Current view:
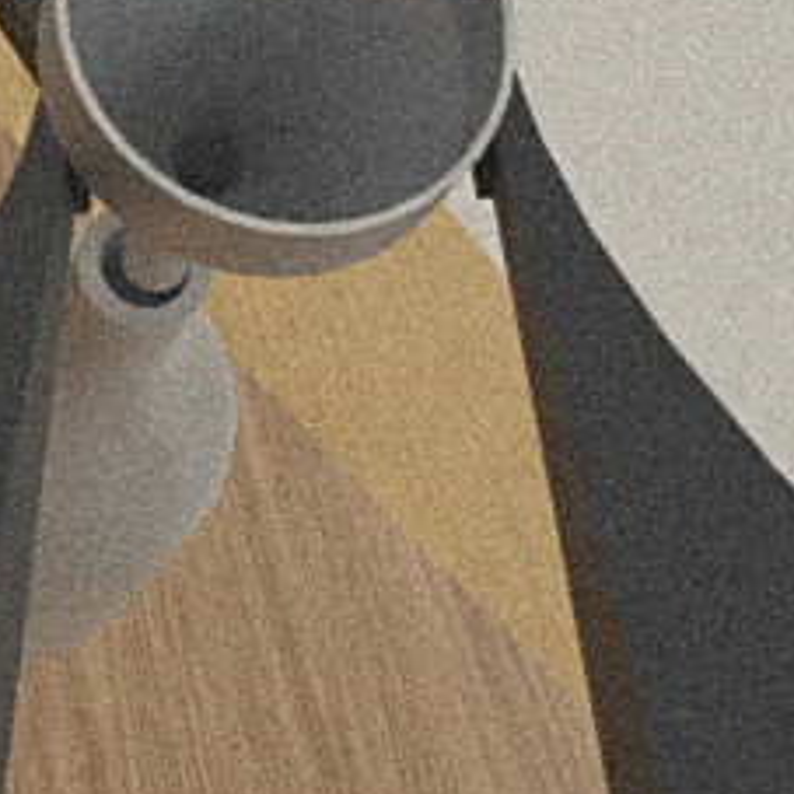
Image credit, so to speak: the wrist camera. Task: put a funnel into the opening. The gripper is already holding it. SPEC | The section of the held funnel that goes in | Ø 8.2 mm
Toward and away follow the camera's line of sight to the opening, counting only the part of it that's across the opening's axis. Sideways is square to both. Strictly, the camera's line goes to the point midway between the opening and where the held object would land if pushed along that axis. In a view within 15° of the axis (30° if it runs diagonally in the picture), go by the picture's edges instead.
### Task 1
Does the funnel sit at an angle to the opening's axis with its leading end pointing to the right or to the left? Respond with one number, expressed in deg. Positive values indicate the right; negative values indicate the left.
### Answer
0
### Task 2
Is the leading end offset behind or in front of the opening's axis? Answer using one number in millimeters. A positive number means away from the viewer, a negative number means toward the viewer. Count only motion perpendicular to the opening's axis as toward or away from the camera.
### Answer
-1.5
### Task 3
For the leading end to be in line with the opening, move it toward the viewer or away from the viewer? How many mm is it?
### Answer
1.5 mm away
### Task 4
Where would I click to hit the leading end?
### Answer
(154,259)
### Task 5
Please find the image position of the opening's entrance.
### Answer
(145,263)
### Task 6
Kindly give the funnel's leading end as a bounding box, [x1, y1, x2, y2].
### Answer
[121, 228, 186, 291]
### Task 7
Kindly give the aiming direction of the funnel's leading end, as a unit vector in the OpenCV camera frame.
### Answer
[-0.26, 0.40, 0.88]
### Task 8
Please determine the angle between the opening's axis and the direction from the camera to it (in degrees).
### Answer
21
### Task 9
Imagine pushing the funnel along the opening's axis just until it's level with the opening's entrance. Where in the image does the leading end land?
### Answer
(144,278)
